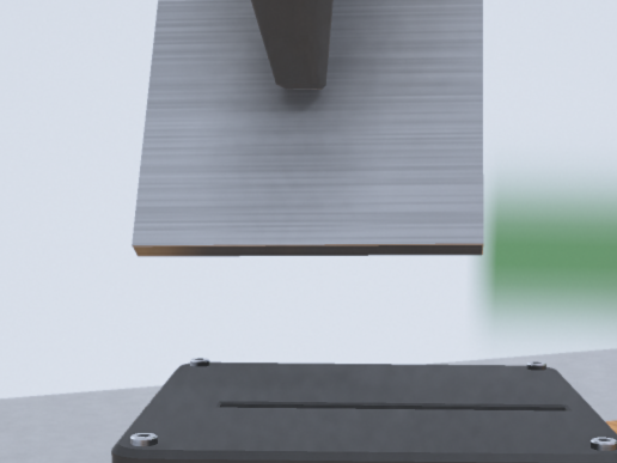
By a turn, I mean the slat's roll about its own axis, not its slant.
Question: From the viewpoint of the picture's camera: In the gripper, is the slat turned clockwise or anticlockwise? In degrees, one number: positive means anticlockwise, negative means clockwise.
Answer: -23
